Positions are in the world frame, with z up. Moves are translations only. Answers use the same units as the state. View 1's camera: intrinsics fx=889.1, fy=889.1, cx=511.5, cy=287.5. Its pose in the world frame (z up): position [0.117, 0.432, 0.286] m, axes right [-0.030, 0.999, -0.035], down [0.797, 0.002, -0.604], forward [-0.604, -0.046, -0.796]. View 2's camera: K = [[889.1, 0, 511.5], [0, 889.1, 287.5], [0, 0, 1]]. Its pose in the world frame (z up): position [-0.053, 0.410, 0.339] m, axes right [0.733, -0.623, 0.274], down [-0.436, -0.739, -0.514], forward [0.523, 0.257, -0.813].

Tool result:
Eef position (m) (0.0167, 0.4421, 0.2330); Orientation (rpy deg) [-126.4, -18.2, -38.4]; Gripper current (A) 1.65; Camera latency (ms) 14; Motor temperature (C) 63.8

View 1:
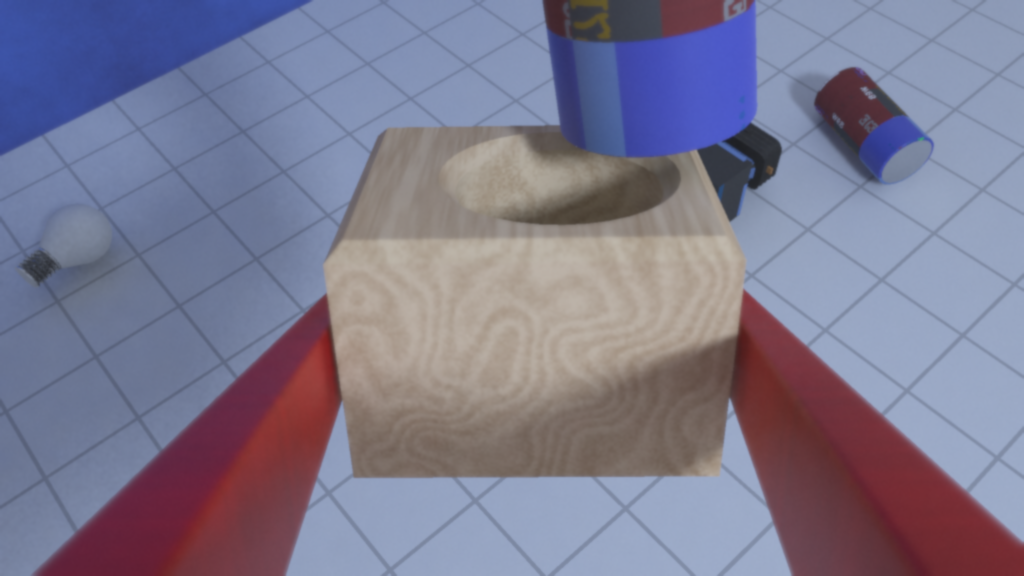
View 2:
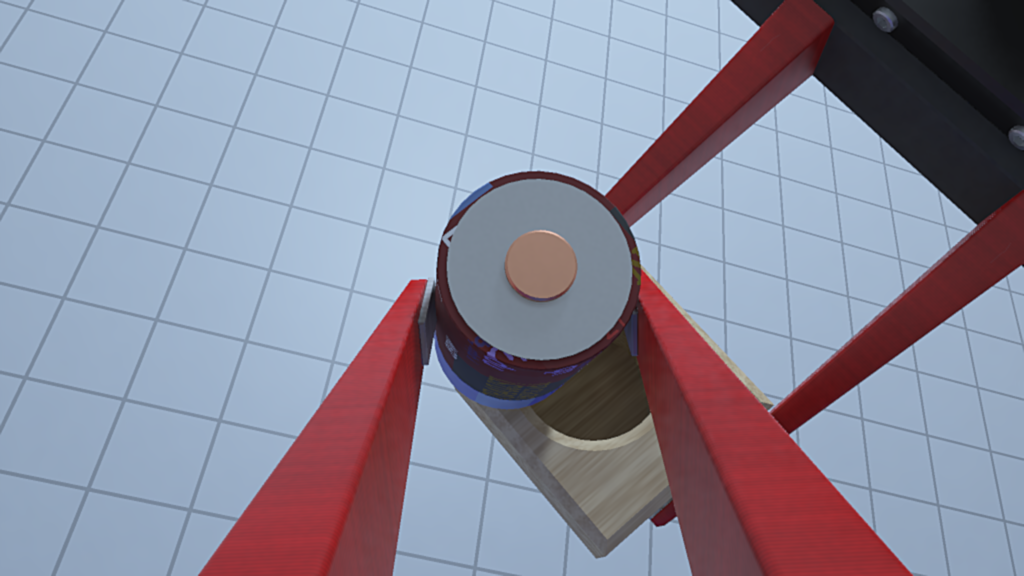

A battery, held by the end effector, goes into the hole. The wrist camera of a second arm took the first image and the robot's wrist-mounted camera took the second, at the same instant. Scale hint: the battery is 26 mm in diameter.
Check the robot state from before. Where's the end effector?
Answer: (0.0167, 0.4421, 0.2330)
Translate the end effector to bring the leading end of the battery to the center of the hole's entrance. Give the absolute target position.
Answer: (0.0269, 0.4290, 0.2328)
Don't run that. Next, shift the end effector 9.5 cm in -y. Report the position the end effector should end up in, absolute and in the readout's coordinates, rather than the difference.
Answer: (0.0167, 0.3471, 0.2330)
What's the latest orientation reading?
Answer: [-126.4, -18.2, -38.4]
